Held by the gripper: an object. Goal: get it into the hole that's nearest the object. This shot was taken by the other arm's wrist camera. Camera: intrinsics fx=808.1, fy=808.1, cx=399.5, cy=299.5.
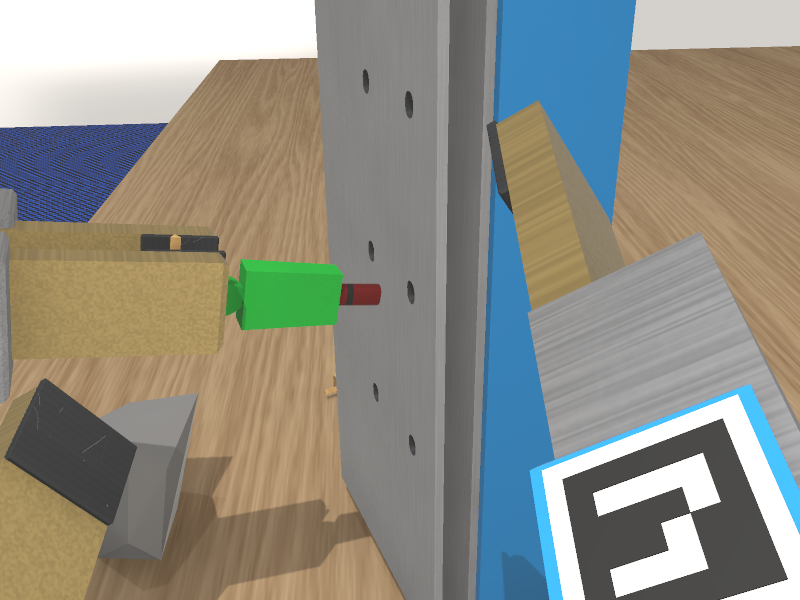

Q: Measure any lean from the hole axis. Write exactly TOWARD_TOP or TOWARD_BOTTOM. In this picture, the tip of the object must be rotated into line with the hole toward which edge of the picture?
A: TOWARD_TOP

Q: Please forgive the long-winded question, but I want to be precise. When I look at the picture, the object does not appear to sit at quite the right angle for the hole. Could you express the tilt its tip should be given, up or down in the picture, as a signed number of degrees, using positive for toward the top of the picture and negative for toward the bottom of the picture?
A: +9.7°

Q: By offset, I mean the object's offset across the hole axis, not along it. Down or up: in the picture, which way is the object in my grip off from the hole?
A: up

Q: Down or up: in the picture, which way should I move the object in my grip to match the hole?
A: down

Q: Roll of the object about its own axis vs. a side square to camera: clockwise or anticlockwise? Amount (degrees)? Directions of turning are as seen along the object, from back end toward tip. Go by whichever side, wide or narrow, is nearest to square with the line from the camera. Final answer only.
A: Clockwise, 23.8°

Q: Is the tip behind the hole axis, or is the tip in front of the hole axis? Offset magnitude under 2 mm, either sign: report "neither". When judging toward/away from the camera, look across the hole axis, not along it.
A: In front

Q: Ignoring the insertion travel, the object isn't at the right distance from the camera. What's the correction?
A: Move it farther from the camera.

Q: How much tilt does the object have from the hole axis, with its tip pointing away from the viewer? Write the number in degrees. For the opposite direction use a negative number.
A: 3.7

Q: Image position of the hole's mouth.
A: (410, 292)

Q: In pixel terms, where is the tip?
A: (378, 294)

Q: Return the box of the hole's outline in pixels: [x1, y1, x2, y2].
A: [407, 281, 414, 303]

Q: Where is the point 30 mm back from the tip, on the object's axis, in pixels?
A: (264, 294)

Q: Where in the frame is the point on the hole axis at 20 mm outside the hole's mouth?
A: (341, 305)

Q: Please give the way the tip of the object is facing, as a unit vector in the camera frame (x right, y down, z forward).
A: [0.92, 0.00, 0.38]

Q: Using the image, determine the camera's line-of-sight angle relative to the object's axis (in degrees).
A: 69.1°

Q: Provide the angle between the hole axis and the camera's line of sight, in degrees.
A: 70.1°

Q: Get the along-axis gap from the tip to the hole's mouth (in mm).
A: 11.4 mm

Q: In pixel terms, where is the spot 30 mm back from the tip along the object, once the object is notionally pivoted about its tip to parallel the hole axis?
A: (265, 315)

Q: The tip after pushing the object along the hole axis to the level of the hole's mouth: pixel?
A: (418, 287)
